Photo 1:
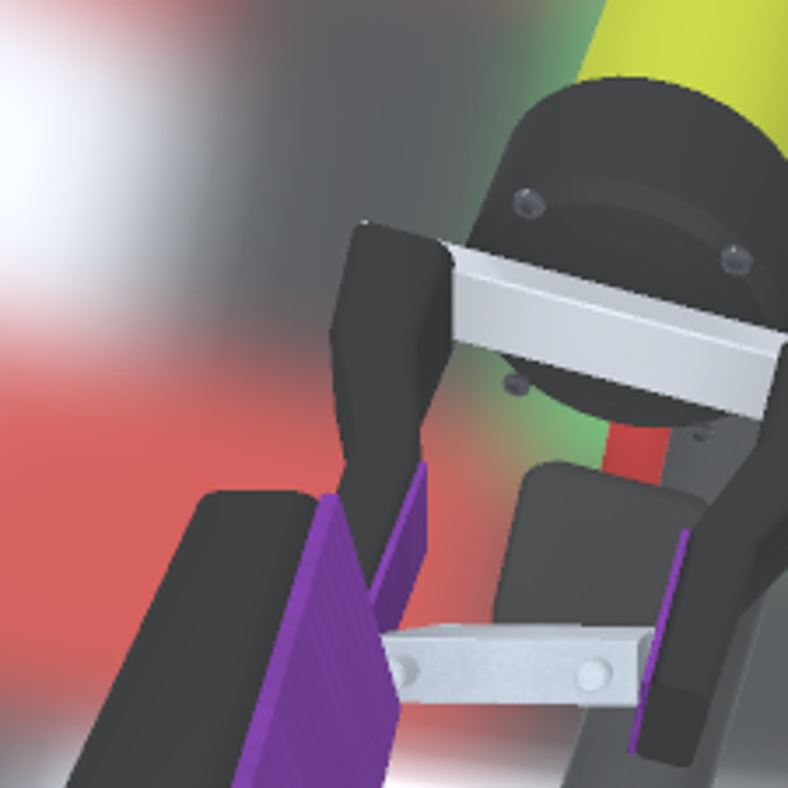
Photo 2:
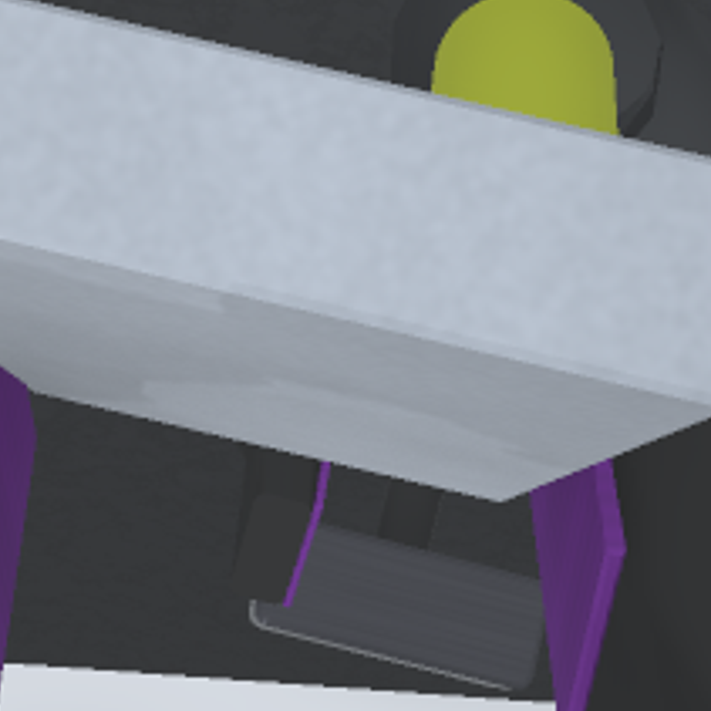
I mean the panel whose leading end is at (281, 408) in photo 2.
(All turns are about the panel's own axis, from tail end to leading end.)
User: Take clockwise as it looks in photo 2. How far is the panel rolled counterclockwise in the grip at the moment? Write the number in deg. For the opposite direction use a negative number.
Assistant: -13.3
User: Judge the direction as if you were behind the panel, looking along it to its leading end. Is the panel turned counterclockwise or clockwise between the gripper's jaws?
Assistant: clockwise
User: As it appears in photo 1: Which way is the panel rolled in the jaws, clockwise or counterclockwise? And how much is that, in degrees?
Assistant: counterclockwise, 13.3 deg
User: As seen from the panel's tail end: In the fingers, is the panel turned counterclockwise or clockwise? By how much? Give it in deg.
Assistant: clockwise, 13.3 deg
